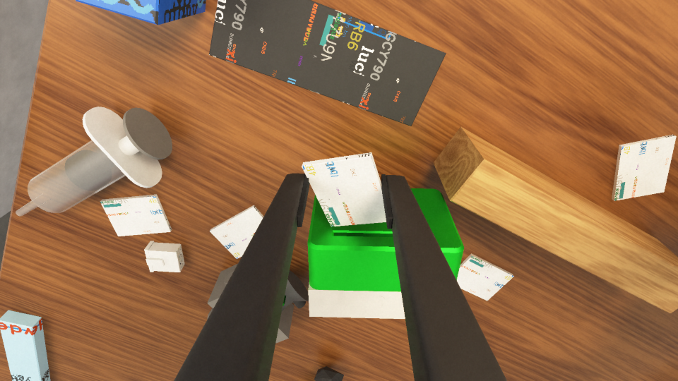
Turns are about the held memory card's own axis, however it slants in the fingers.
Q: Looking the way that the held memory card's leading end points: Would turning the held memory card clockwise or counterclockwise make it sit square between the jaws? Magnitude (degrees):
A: 7.6° counterclockwise

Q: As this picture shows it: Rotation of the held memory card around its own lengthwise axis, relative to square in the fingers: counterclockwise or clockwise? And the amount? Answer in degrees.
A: 7.6° clockwise

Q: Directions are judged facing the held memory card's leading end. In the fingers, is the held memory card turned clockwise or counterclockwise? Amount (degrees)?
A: 7.6° counterclockwise
